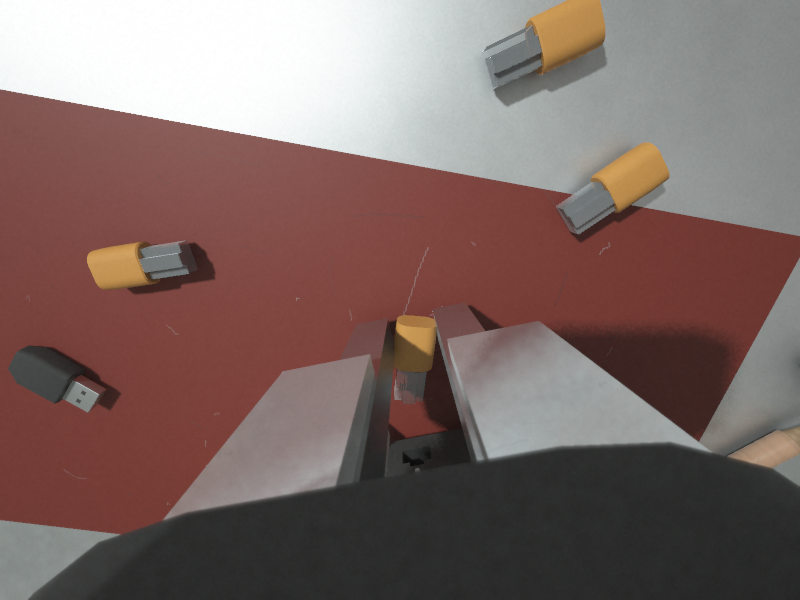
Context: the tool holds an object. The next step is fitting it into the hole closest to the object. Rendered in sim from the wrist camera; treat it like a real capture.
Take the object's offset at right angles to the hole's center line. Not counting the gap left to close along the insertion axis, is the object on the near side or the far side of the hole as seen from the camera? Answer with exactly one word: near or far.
far
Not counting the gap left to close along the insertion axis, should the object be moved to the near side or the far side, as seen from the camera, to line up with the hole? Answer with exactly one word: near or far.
near
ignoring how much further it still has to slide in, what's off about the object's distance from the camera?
it's too far
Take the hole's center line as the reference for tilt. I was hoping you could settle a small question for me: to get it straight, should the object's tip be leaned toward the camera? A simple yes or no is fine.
Yes
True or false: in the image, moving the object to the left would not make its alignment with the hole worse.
True
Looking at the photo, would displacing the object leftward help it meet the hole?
Yes
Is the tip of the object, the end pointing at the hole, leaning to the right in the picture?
No
